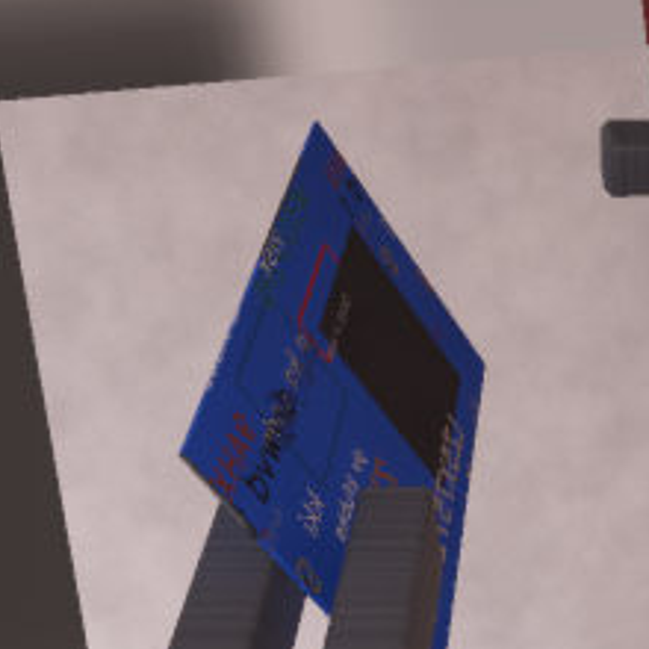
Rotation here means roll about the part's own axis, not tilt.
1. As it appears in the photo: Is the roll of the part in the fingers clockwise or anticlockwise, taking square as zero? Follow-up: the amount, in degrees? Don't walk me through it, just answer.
26 degrees anticlockwise

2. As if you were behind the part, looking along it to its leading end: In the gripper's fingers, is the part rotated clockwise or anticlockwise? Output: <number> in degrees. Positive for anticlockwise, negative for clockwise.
26

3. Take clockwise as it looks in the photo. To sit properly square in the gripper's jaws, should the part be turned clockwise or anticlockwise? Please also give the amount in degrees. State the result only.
26 degrees clockwise
